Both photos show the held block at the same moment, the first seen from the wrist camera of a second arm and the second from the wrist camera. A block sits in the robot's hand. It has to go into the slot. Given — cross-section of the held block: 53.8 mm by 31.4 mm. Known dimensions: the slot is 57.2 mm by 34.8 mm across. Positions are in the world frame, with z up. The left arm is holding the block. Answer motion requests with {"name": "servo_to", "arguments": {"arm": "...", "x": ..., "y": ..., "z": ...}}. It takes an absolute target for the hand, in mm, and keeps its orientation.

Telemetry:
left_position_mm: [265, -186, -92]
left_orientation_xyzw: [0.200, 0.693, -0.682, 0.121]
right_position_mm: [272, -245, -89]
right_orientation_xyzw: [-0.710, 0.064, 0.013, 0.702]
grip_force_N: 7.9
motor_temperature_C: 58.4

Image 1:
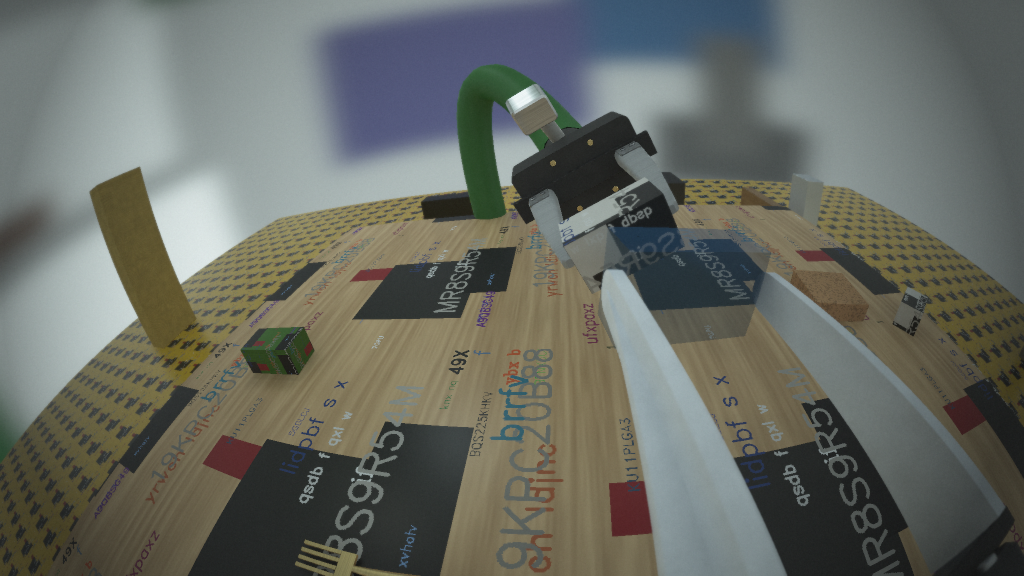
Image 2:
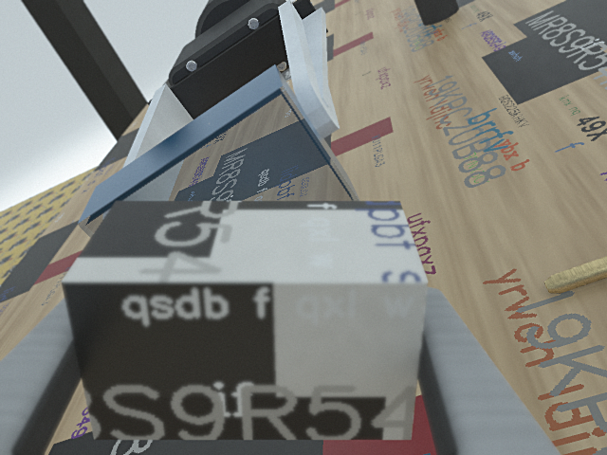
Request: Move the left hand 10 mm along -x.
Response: {"name": "servo_to", "arguments": {"arm": "left", "x": 255, "y": -186, "z": -92}}
